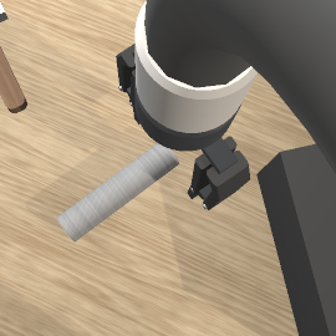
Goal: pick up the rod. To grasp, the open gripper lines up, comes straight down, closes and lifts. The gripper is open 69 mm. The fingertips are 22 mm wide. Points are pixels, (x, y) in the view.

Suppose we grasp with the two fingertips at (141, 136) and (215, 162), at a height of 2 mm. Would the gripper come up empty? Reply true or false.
true
